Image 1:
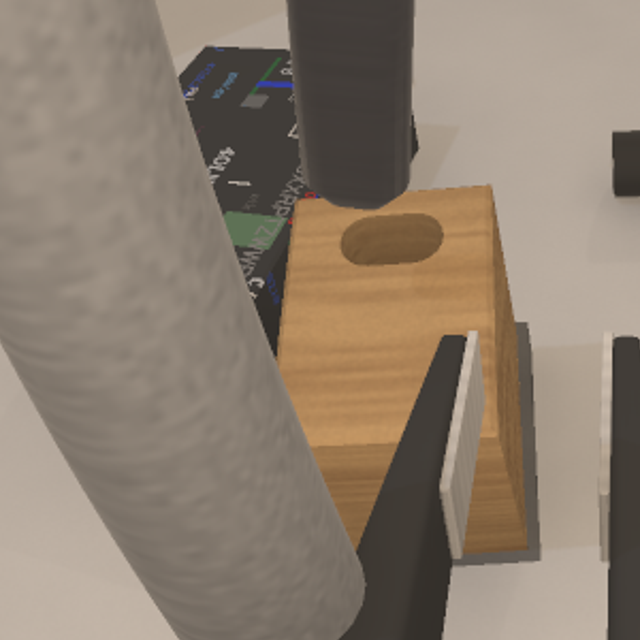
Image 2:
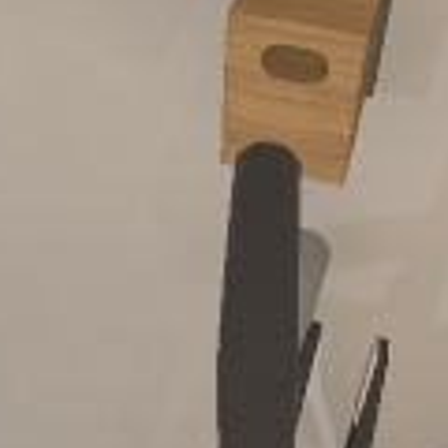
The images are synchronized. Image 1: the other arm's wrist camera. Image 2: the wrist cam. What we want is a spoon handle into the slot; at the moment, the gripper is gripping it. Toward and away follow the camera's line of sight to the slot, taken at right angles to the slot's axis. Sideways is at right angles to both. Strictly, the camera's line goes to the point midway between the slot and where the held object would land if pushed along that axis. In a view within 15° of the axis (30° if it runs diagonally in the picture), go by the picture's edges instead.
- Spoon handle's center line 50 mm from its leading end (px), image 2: x=258, y=359
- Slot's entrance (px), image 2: x=294, y=64
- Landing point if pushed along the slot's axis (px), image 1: x=385, y=285
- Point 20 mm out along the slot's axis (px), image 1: x=364, y=144
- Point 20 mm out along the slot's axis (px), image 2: x=273, y=119
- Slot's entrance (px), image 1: x=391, y=239
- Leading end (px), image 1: x=357, y=194
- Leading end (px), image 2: x=269, y=150

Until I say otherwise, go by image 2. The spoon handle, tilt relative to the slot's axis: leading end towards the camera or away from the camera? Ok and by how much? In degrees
Towards, 0.3°
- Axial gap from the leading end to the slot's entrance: 19.7 mm
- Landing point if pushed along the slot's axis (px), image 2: x=289, y=94
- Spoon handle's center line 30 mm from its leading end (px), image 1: x=350, y=17

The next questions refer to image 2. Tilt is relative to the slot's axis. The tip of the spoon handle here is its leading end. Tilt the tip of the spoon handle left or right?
Right

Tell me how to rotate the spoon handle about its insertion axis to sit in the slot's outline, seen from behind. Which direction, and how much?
Counterclockwise, 5.8 degrees

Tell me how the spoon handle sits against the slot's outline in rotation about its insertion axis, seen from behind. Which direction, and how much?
Clockwise, 5.8 degrees

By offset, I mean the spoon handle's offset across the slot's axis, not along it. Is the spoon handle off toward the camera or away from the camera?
away from the camera

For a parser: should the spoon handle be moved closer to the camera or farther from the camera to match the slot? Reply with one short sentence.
It should be moved closer to the camera.
